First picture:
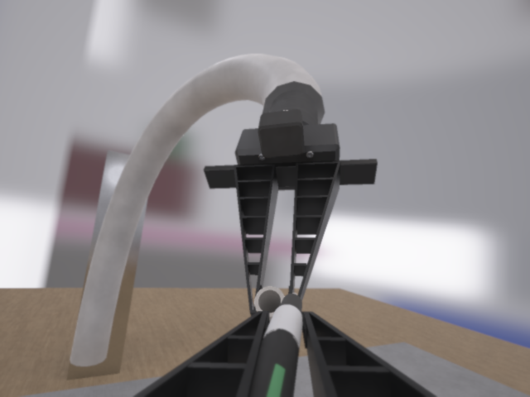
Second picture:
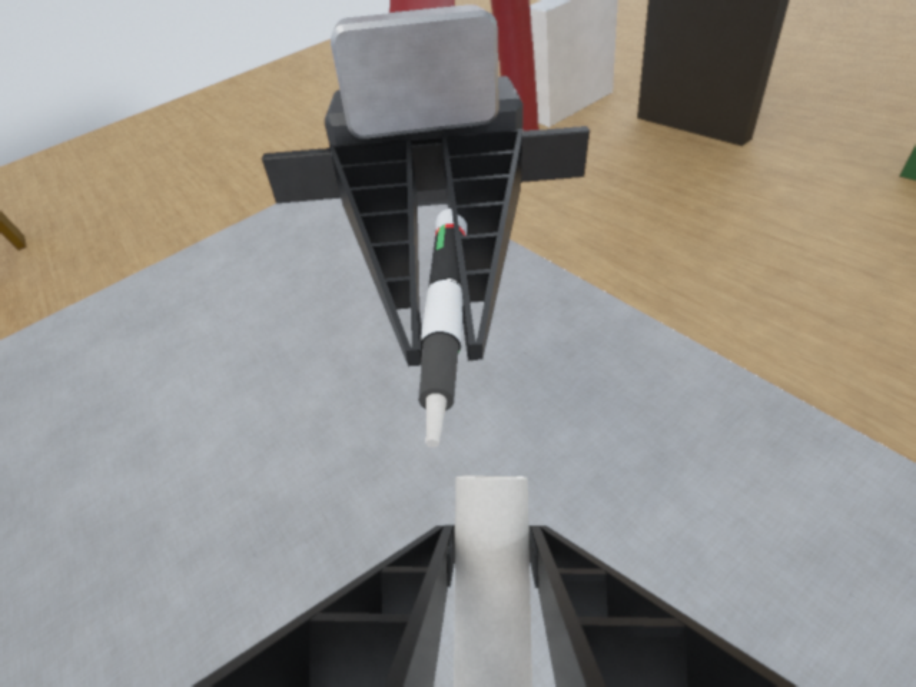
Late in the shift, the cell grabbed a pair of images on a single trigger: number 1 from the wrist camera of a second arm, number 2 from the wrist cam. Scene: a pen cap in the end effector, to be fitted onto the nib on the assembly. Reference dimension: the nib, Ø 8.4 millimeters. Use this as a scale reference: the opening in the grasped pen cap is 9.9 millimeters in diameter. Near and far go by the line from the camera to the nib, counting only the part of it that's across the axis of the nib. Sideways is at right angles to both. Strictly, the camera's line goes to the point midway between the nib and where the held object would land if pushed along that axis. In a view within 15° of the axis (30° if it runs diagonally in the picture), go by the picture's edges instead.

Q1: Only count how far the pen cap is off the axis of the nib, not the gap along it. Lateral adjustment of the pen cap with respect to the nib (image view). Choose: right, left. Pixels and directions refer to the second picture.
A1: Left
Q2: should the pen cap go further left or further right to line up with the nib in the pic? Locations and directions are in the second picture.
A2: further left
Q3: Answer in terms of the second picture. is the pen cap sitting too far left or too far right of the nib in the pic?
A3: too far right
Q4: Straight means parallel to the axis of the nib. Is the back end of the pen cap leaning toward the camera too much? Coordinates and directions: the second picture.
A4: No
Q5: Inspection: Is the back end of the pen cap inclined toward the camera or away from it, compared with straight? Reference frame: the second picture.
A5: The back end is inclined 33° away from the camera.
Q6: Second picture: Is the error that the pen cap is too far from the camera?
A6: Yes
